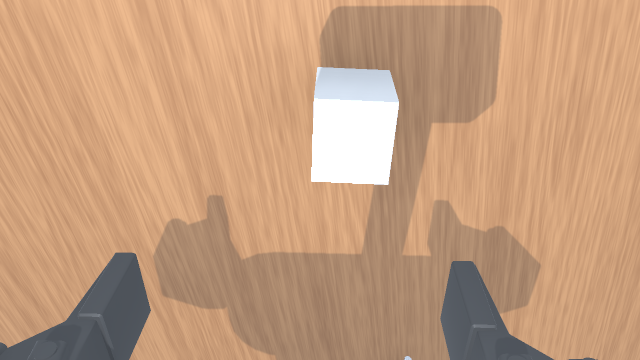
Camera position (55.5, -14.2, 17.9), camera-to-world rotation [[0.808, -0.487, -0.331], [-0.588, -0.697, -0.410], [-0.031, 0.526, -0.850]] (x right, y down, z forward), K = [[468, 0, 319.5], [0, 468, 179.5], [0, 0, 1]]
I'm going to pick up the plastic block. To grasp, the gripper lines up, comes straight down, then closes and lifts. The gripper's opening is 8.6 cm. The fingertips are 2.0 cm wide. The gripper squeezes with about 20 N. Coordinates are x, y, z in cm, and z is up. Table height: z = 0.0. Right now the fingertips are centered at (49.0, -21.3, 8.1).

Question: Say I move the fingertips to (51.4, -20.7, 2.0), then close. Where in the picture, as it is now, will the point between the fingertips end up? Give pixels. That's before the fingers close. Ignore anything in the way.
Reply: (346, 133)

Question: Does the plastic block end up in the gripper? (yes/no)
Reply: yes
